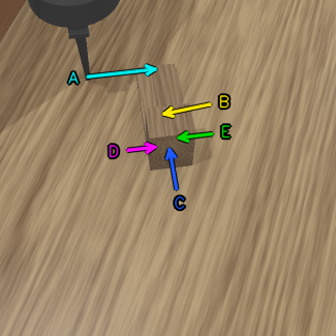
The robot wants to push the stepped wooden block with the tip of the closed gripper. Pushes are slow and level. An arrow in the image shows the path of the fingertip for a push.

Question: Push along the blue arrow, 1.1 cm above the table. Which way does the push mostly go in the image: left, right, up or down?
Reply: up

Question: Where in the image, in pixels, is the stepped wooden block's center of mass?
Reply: [166, 125]

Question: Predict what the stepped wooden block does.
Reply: It slides along with almost no turn.
